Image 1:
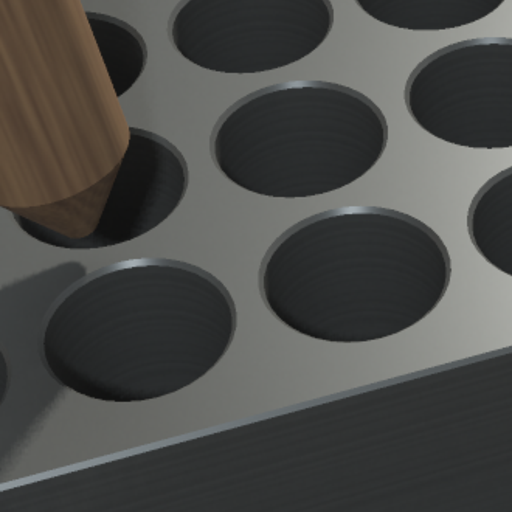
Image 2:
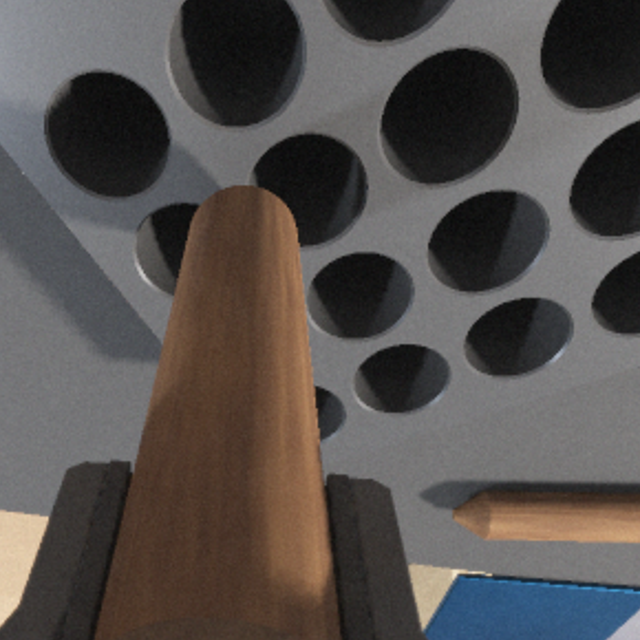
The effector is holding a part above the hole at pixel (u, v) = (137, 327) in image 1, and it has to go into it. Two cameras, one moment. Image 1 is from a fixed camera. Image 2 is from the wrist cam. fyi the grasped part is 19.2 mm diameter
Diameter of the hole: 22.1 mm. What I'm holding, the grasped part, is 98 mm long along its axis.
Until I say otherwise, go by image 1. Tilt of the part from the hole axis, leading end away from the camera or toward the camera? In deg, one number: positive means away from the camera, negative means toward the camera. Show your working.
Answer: Leading end at [81, 227]
20 mm back along its center line: [25, 96]
If it were straight, that would be at [48, 99]
The difference has a component of 9.9 px away from the camera
At about 5.42 px/mm, that's 9.9 / 5.42 = 1.8 mm
Its back end leans asin(1.8 / 20) = 5° that way, so its leading end points toward the camera
So: -5
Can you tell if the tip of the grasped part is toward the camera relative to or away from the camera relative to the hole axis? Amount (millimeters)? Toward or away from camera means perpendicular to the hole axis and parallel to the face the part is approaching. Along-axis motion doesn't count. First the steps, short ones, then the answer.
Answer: Image 1: leading end at [81, 227], hole at [137, 327]
Image 2: leading end at [244, 218], hole at [188, 255]
Let g be the gap along the axis, d the offset away from image 1's camera, and s the offset to the right in image 1
s ≈ -3.6 mm
In image 1 it looks 13.4 mm out along the axis: 0.71 g + 0.71 d + 0.01 s = 13.4
In image 2 it looks -8.9 mm out along the axis: 0.53 g - 0.56 d + 0.64 s = -8.9
Solving: g = 3.7 mm, d = 15.3 mm
So: Away, 15.3 mm
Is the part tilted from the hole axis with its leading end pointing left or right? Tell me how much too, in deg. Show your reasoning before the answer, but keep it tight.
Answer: Leading end at [81, 227]
20 mm back along its center line: [25, 96]
If it were straight, that would be at [48, 99]
The difference has a component of 21.8 px left
At about 8.97 px/mm, that's 21.8 / 8.97 = 2.4 mm
Its back end leans asin(2.4 / 20) = 7° that way, so its leading end points right
So: Right, 7 deg
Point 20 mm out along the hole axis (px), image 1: [108, 202]
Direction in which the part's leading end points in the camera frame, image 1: [0.17, 0.73, 0.66]
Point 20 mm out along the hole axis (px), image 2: [177, 314]
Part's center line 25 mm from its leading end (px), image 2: [240, 274]
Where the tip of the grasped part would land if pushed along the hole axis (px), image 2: [245, 208]
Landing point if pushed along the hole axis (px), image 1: [86, 249]
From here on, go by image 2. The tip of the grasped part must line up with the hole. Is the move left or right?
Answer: Left
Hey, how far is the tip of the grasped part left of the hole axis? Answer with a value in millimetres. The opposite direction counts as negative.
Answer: -9.9
